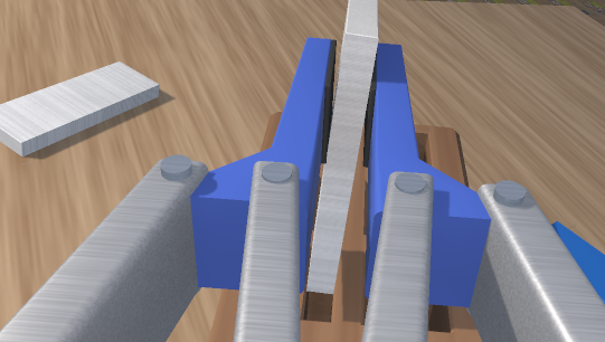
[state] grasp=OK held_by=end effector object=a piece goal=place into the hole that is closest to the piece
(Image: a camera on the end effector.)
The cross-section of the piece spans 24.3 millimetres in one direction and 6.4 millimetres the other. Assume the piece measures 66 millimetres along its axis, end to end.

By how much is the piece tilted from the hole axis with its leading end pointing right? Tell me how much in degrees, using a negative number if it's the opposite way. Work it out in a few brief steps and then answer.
Leading end at (323, 259)
50 mm back along its center line: (351, 83)
If it were straight, that would be at (338, 88)
The difference has a component of 13.3 px right
At about 4.62 px/mm, that's 13.3 / 4.62 = 2.9 mm
Its tail end leans asin(2.9 / 50) = 3° that way, so its leading end points left
=> -3
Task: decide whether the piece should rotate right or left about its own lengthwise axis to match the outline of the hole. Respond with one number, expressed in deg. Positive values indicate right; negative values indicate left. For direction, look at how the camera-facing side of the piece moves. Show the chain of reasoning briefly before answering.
Across its leading end, its midline runs from (310, 257) to (335, 261)
Matched to the hole, that would run from (310, 257) to (335, 261)
So it's rolled about 0°
=> 0
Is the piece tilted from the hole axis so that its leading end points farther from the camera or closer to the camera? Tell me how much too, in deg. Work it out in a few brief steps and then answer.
If it were straight, the piece would be seen about 46° from end-on
It's seen about 50° from end-on
Its tail end leans 50 - 46 = 4° farther from the camera, so its leading end points closer to the camera
=> Closer, 4°
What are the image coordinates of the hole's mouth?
(321, 281)
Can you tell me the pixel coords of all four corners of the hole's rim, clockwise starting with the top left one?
(312, 247), (337, 250), (331, 320), (303, 317)
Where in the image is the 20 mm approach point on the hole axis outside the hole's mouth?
(326, 223)
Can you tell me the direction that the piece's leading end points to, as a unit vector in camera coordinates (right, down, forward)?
[-0.15, 0.87, 0.47]
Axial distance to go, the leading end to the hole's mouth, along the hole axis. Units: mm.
8.0 mm
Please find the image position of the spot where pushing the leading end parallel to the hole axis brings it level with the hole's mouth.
(321, 281)
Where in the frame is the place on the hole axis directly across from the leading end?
(323, 259)
